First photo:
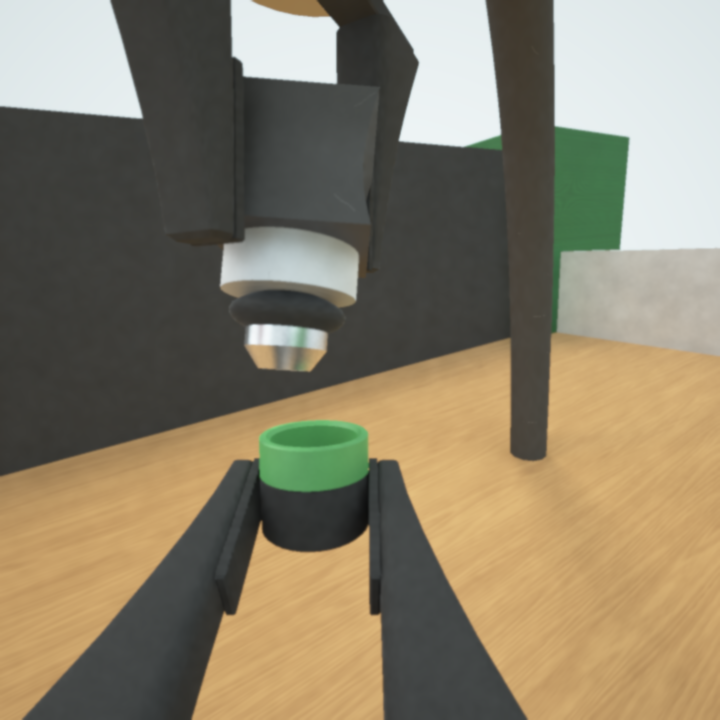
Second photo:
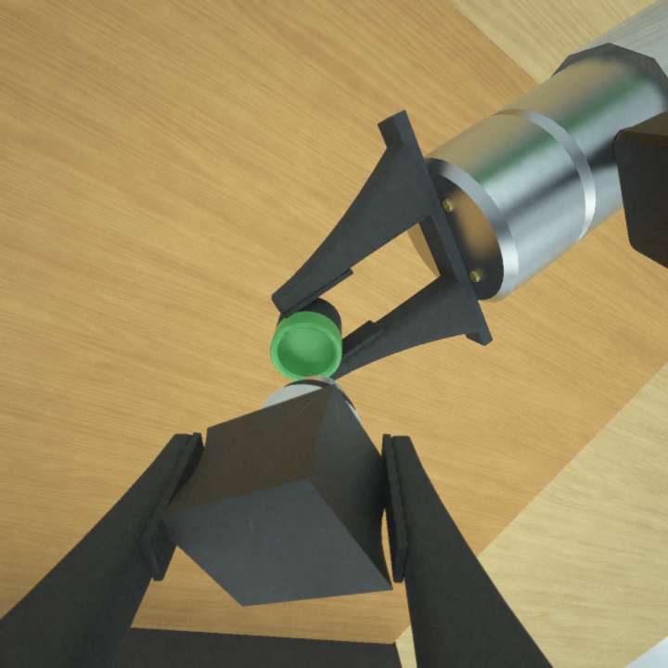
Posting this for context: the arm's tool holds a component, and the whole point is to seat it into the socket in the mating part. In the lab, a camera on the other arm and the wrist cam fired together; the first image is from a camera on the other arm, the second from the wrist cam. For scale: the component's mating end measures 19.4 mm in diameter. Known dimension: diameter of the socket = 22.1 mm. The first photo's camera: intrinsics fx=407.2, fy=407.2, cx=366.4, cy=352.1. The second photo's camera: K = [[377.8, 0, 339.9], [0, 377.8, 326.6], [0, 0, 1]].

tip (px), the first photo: (284, 369)
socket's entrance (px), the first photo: (314, 432)
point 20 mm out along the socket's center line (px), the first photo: (312, 354)
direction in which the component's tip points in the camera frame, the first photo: [-0.06, 1.00, -0.06]
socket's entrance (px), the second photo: (305, 354)
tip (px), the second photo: (322, 389)
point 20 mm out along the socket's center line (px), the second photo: (300, 387)
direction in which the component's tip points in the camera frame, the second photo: [0.16, -0.48, 0.86]
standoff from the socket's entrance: 16.8 mm
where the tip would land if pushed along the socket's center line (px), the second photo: (324, 362)
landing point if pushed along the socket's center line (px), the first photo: (286, 438)
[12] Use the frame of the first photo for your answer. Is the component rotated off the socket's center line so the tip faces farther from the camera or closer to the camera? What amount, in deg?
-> closer, 7°
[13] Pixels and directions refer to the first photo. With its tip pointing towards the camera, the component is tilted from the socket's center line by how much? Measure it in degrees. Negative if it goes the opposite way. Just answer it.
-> +7
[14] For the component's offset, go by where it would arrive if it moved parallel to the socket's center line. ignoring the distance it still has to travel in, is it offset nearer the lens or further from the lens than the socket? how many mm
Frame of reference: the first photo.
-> nearer the lens, 3.6 mm
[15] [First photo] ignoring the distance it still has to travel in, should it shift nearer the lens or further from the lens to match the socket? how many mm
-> further from the lens, 3.6 mm
